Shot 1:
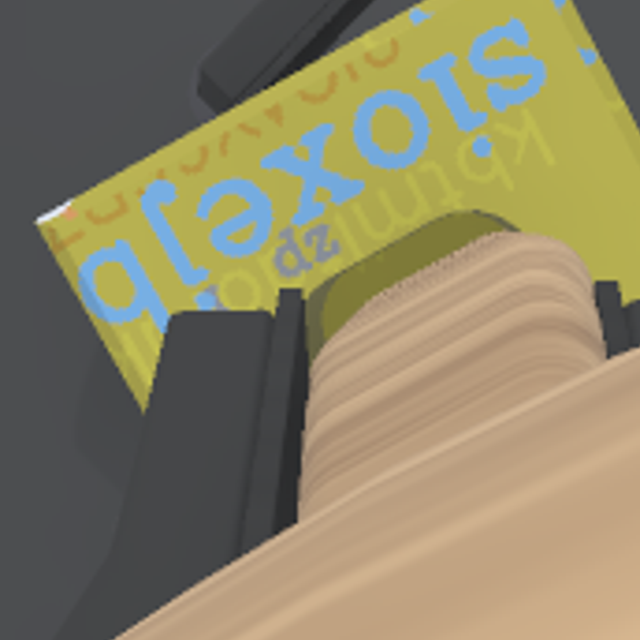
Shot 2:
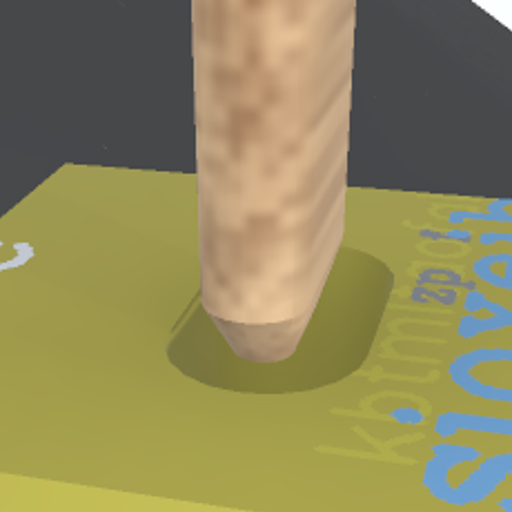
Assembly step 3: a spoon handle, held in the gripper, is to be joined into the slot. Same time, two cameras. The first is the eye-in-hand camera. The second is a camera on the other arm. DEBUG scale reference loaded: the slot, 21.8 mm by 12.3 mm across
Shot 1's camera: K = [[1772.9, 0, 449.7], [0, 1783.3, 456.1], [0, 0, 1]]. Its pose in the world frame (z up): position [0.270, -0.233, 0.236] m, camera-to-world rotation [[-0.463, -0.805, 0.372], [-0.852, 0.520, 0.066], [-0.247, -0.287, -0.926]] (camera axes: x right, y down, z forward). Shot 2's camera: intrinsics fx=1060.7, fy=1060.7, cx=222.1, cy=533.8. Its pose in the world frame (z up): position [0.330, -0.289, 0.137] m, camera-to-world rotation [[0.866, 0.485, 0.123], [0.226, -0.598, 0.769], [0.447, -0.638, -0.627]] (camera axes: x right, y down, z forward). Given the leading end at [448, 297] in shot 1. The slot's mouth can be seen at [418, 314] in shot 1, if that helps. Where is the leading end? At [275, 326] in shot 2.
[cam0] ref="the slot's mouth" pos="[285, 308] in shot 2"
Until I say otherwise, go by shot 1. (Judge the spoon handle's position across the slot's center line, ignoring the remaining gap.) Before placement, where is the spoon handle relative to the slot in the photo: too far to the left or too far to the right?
It's too far to the right.
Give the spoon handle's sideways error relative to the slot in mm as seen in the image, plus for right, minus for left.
+3 mm
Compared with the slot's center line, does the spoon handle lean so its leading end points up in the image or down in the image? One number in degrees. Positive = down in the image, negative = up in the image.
0.0
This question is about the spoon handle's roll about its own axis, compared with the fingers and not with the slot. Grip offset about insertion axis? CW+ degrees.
-27.4°
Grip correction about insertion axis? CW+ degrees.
+27.4°
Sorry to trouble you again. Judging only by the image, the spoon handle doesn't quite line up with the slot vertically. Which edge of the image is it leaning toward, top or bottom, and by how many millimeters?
Top, 1 mm
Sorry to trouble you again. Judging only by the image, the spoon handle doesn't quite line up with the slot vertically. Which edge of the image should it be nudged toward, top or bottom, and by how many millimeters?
Bottom, 1 mm
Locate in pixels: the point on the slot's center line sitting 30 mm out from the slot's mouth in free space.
[410, 337]
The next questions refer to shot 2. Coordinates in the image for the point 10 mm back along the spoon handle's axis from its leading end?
[277, 162]
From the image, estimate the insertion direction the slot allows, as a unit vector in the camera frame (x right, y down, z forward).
[0.02, 0.79, 0.61]
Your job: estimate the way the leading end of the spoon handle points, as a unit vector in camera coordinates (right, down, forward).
[0.02, 0.79, 0.61]
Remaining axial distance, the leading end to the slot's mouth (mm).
0 mm
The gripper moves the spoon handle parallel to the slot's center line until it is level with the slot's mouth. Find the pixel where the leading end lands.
[275, 328]
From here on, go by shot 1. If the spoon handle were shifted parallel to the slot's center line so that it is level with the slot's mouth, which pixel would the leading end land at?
[448, 296]
